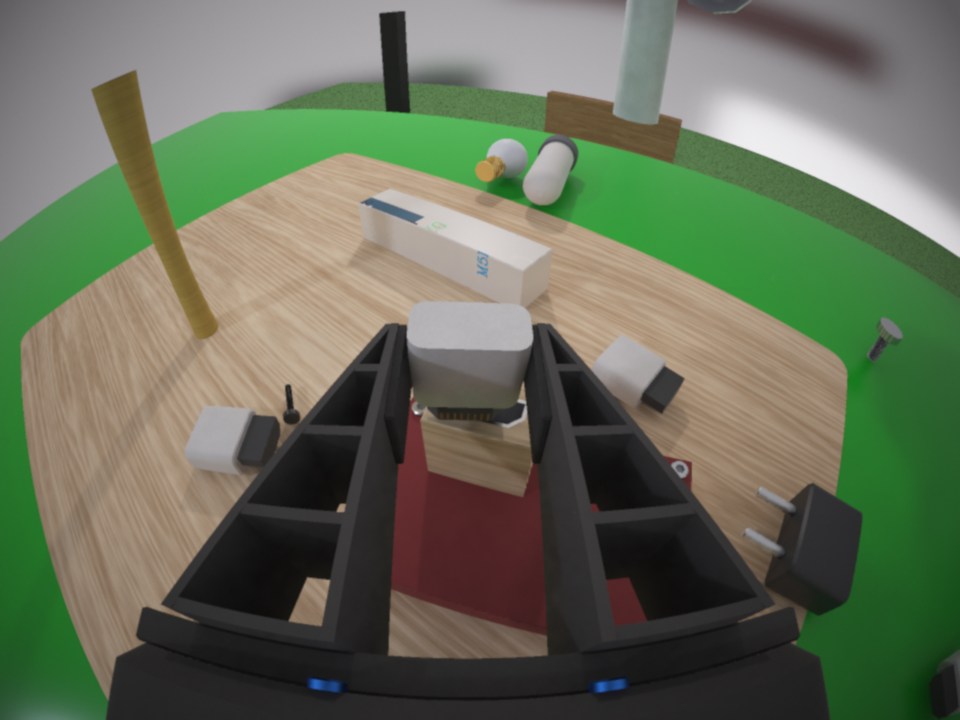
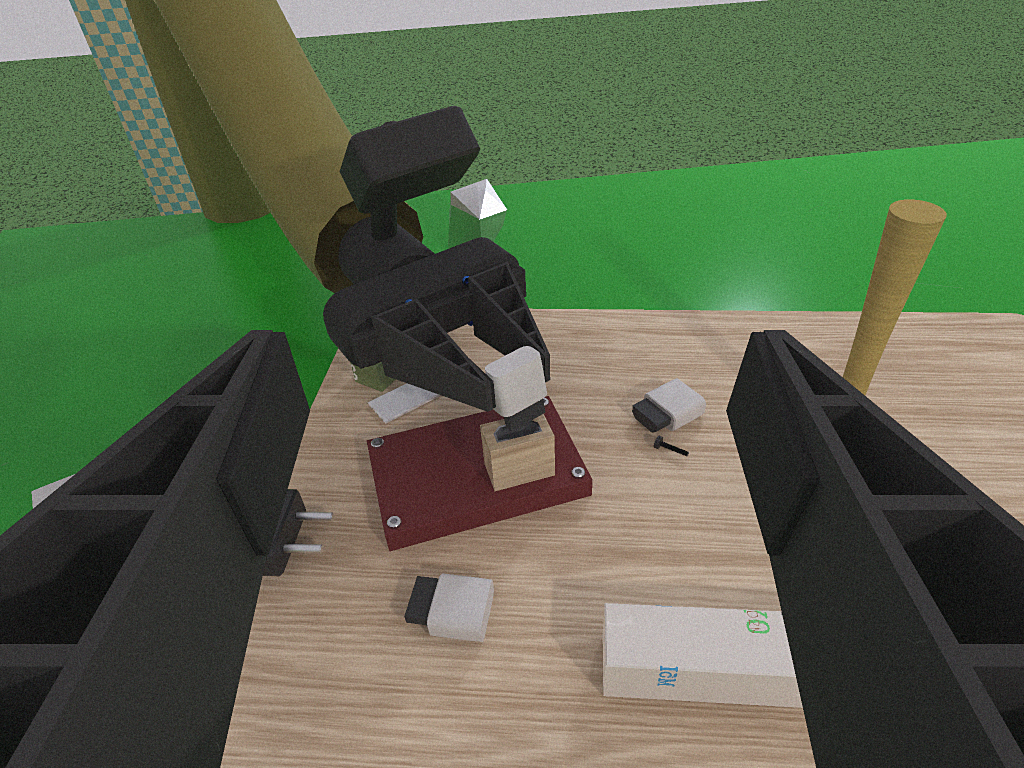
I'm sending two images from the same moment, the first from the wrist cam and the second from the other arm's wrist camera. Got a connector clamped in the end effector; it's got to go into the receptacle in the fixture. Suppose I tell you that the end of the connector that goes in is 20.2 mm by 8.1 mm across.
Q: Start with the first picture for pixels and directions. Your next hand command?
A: Swing the connector's back end 3° to the left and 8° away from the viewer, pivoting on its bottom. Twist it 18° clockwise, as seen from its back end. Shift the connector 6 mm to the right and 2 mm away from the viewer. Then slide it straight in.
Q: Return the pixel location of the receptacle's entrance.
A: (486, 406)
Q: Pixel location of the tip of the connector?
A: (464, 407)
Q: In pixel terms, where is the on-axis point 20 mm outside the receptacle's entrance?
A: (488, 356)
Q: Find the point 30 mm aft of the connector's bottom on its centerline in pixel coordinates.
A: (469, 337)
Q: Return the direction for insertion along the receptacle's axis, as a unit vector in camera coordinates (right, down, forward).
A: [0.00, 0.69, 0.72]
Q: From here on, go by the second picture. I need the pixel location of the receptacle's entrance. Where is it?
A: (516, 429)
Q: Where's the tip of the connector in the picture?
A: (524, 418)
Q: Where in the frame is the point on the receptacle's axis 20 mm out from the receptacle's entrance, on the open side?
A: (514, 399)
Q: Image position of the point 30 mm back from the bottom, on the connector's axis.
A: (513, 368)
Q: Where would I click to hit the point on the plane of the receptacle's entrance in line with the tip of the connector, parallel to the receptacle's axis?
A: (524, 422)
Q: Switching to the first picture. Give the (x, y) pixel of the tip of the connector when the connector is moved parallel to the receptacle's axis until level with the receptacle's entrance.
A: (464, 412)
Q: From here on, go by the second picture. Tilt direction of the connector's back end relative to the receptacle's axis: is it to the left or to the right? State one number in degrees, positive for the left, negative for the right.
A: 6
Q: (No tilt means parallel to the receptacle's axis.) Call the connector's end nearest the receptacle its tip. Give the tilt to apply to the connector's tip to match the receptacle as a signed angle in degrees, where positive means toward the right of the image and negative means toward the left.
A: -6°
